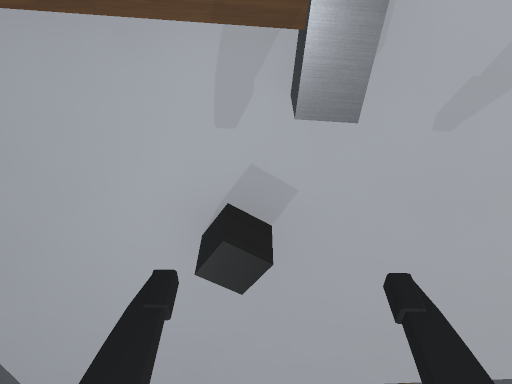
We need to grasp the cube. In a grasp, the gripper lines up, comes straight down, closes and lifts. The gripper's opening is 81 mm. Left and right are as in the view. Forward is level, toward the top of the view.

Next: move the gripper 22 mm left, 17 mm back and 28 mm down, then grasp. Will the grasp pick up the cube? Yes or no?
Yes

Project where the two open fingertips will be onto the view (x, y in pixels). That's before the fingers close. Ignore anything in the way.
(148, 254) and (315, 257)

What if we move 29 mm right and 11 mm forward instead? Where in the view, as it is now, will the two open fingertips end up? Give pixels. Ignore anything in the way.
(250, 257) and (467, 260)

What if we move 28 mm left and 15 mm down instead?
(119, 248) and (308, 251)

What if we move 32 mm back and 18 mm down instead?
(192, 291) and (358, 294)
